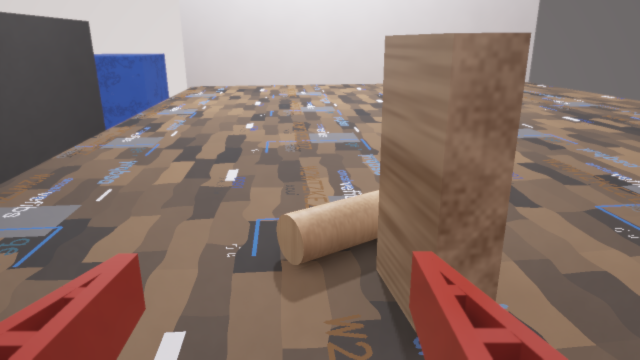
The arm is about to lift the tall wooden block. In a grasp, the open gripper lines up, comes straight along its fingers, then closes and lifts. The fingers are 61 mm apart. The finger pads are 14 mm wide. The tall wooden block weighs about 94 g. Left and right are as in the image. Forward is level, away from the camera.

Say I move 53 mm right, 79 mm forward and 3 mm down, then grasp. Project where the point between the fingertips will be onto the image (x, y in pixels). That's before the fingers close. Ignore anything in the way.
(427, 183)

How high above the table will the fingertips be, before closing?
51 mm

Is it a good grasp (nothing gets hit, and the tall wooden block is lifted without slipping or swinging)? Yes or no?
Yes

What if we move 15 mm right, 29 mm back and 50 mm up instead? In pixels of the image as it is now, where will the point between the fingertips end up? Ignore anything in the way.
(360, 55)

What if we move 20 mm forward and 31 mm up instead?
(279, 127)

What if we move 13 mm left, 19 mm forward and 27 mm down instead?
(241, 329)

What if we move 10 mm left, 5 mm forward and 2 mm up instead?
(237, 261)

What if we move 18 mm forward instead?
(282, 245)

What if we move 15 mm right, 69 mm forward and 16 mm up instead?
(332, 143)

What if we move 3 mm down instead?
(276, 292)

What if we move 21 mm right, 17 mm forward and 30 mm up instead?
(366, 135)
